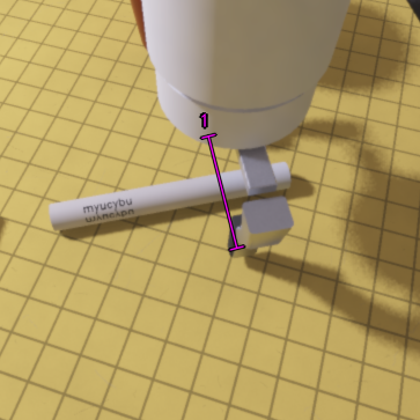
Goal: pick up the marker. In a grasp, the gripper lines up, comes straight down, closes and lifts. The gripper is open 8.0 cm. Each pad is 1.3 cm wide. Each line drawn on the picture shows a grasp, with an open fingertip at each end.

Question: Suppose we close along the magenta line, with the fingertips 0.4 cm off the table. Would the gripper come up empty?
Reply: No
